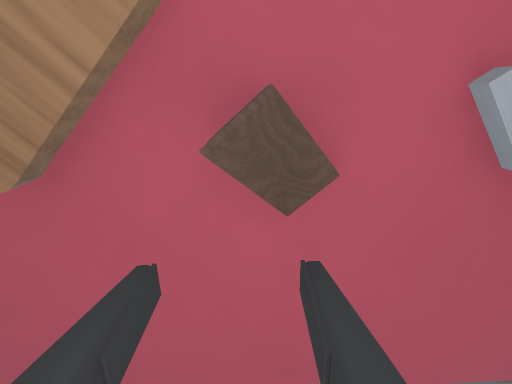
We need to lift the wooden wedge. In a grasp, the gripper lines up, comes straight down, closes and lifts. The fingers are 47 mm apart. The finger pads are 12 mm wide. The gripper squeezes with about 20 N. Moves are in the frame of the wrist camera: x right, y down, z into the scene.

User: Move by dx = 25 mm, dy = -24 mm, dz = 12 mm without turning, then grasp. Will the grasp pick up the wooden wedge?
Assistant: No

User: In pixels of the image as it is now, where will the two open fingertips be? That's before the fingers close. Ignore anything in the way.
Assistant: (237, 206) and (361, 203)

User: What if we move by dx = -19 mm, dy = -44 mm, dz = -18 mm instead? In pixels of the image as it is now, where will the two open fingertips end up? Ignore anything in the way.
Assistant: (67, 137) and (241, 132)

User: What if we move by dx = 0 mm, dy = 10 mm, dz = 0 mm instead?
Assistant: (159, 307) and (299, 304)

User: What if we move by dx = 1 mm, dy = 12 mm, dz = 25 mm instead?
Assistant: (180, 288) and (292, 285)

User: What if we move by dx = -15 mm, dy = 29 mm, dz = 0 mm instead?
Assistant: (115, 366) and (255, 363)

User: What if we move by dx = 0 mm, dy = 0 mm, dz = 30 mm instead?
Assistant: (182, 258) and (289, 255)
